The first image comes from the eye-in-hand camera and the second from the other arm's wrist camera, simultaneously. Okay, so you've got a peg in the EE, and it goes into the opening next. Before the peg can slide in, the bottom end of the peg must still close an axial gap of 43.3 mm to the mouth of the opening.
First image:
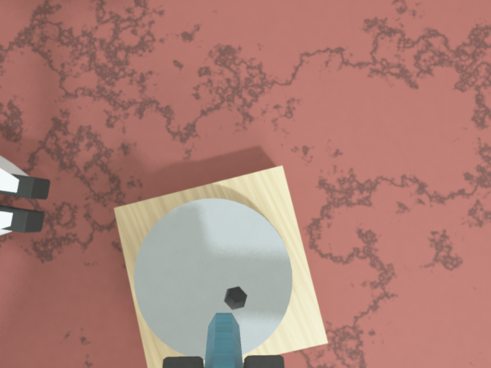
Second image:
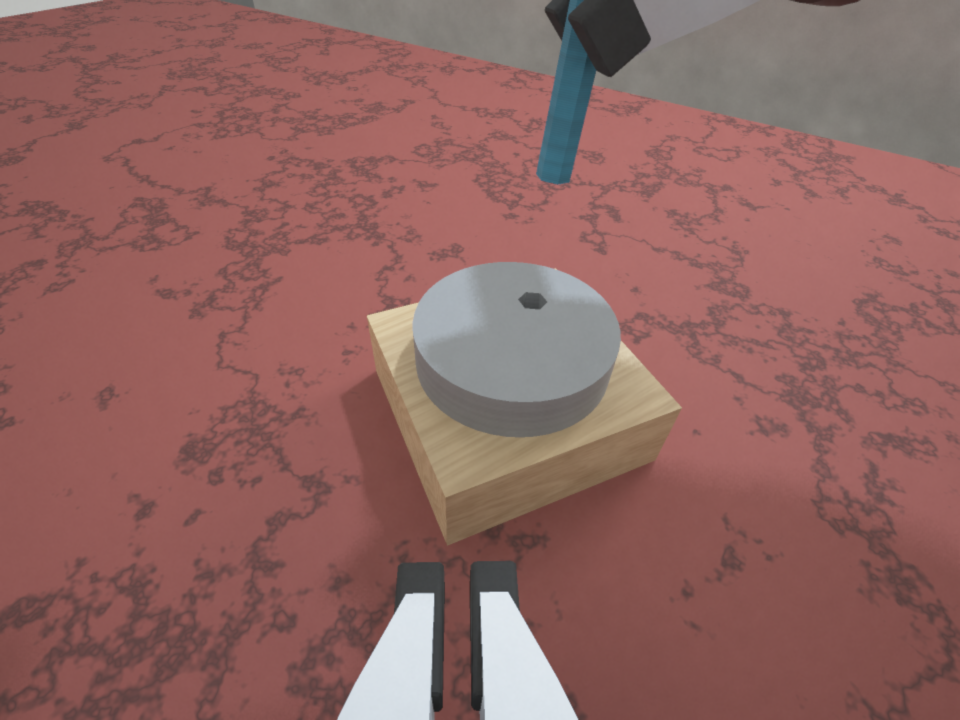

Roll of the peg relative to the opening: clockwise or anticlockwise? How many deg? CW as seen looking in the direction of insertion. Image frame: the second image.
clockwise, 14 deg
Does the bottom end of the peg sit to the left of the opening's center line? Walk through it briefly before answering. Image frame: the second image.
Leading end at (552, 178), opening at (532, 300)
Gap along the axis ≈ 43.3 mm
Pushed straight in, it lands at (535, 299)
Its miss has a component of 2.7 px to the right
Scale that way ≈ 2.94 px/mm
Offset = 2.7 / 2.94 = 0.9 mm
Answer: no
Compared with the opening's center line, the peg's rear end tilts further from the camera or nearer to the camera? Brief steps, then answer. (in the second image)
Leading end at (552, 178)
20 mm back along its center line: (569, 100)
If it were straight, that would be at (563, 103)
The difference has a component of 4.3 px further from the camera
At about 1.39 px/mm, that's 4.3 / 1.39 = 3.1 mm
Its rear end leans asin(3.1 / 20) = 9° that way, so its leading end points nearer to the camera
Answer: further
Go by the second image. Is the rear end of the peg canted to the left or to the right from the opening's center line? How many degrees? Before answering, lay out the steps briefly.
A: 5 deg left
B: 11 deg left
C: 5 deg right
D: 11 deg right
Leading end at (552, 178)
20 mm back along its center line: (569, 100)
If it were straight, that would be at (563, 103)
The difference has a component of 6.2 px to the right
At about 3.97 px/mm, that's 6.2 / 3.97 = 1.6 mm
Its rear end leans asin(1.6 / 20) = 5° that way, so its leading end points to the left
Answer: C
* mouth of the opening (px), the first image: (235, 298)
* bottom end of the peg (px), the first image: (223, 325)
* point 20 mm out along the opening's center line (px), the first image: (230, 307)
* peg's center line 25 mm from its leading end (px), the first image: (223, 360)
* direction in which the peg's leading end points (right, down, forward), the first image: [-0.04, -0.04, 1.00]
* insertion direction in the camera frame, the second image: [-0.03, 0.70, 0.72]
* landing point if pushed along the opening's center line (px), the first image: (236, 300)
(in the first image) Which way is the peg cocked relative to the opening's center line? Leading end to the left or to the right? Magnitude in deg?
left, 7 deg
